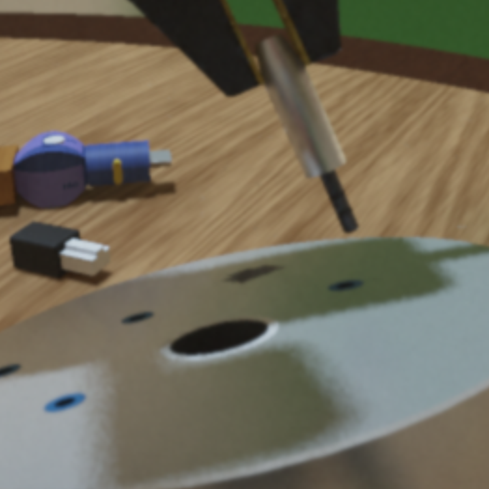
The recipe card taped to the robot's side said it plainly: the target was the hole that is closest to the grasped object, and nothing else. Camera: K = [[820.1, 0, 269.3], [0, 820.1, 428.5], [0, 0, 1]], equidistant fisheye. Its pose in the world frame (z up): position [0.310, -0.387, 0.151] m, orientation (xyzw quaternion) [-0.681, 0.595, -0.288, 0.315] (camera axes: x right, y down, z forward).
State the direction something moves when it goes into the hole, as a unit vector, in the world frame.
[-0.23, -0.24, -0.94]
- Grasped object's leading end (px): (352, 231)
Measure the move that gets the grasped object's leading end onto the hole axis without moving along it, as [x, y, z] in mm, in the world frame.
[-3.0, 2.9, 0.0]
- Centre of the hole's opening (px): (345, 285)
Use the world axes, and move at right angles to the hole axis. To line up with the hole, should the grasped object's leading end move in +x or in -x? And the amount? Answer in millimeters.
3.0 mm -x
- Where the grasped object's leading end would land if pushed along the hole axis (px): (360, 279)
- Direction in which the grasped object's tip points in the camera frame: [0.40, 0.83, 0.39]
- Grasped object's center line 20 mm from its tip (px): (314, 142)
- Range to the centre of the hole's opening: 17.0 cm
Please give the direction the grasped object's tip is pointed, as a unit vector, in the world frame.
[-0.17, -0.44, -0.88]
